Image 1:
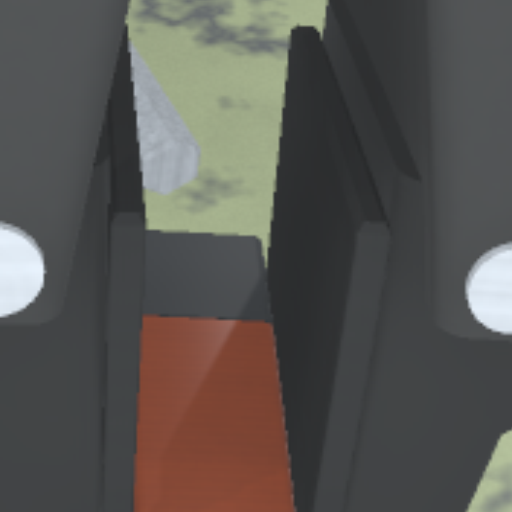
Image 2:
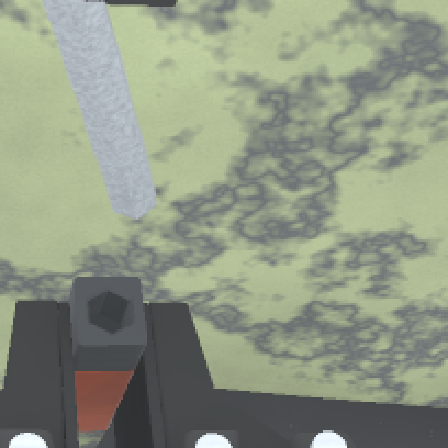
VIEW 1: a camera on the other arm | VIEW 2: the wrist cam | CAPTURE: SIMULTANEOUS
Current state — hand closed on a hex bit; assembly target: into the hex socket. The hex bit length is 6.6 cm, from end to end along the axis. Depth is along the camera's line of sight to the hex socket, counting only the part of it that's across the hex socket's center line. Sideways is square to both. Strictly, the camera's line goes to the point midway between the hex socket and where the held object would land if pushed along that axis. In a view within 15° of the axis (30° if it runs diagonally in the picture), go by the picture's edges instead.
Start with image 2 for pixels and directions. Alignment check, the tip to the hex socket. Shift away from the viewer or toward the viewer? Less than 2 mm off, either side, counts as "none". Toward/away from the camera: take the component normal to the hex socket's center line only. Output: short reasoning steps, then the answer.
Image 2: tip at (134, 199), hex socket at (110, 310)
Image 1: tip at (170, 170), hex socket at (186, 288)
Let g be the gap along the axis, d the offset away from image 2's camera, and s the offset to the right in image 2
s ≈ -1.5 mm
In image 2 it looks 13.1 mm out along the axis: 0.49 g + 0.87 d + 0.01 s = 13.1
In image 1 it looks 9.5 mm out along the axis: 0.68 g - 0.72 d + 0.17 s = 9.5
Solving: g = 19.0 mm, d = 4.4 mm
Final answer: toward
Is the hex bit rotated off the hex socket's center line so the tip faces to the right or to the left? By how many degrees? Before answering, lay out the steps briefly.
Tip at (134, 199)
30 mm back along its center line: (87, 40)
If it were straight, that would be at (188, 25)
The difference has a component of 91.8 px to the left
At about 10.58 px/mm, that's 91.8 / 10.58 = 8.7 mm
Its rear end leans asin(8.7 / 30) = 17° that way, so its tip points to the right
Final answer: right, 17°
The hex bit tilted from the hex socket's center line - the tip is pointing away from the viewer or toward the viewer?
away
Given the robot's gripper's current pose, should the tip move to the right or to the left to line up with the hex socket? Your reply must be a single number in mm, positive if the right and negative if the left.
1.5
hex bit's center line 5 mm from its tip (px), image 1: (147, 133)
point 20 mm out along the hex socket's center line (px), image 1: (172, 117)
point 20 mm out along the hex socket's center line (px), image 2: (138, 229)
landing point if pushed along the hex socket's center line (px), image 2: (108, 279)
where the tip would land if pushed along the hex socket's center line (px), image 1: (182, 336)
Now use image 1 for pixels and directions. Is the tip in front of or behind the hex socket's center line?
behind
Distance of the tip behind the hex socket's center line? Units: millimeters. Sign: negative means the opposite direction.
4.6
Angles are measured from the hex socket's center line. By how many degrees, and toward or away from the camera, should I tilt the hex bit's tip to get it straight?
4 degrees, toward the camera.
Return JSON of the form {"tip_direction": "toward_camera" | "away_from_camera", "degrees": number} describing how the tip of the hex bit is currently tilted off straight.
{"tip_direction": "away_from_camera", "degrees": 4}
